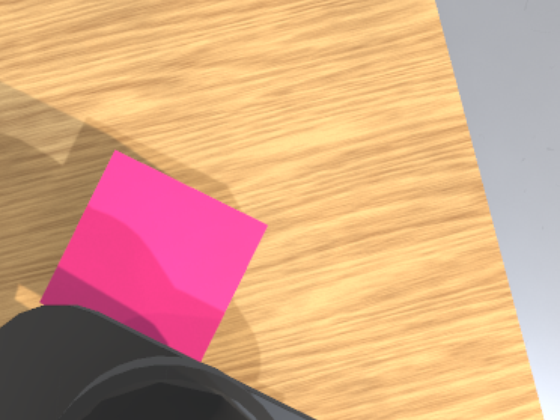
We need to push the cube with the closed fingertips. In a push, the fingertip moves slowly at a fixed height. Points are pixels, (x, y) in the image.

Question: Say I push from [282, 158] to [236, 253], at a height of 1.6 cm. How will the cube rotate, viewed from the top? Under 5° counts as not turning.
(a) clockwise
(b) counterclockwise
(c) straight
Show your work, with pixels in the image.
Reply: In the image, it goes mostly down.
The center of mass is at [153, 266].
The push's line passes right of the center of mass.
Pushing down, right of the center of mass, turns it clockwise.
Answer: a
